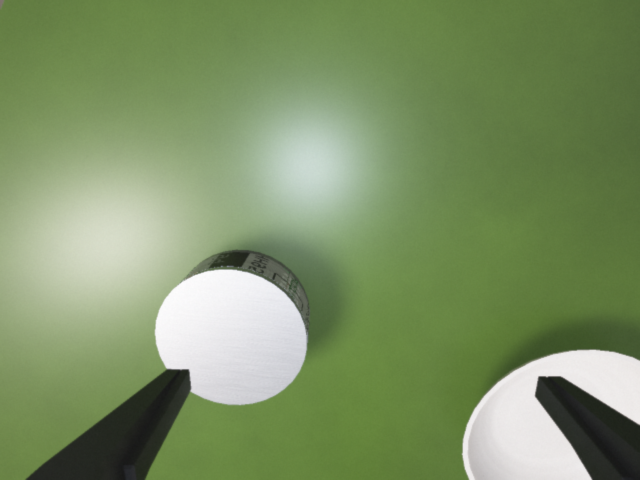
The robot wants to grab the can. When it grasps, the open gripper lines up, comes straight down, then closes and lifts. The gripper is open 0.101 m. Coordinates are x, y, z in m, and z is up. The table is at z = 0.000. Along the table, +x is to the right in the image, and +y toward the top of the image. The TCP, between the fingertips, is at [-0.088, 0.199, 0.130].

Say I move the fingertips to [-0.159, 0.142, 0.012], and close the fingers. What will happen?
It's held firmly, and lifts cleanly.

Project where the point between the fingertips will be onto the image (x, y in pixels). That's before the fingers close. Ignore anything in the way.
[231, 340]

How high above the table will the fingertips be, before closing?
0.012 m
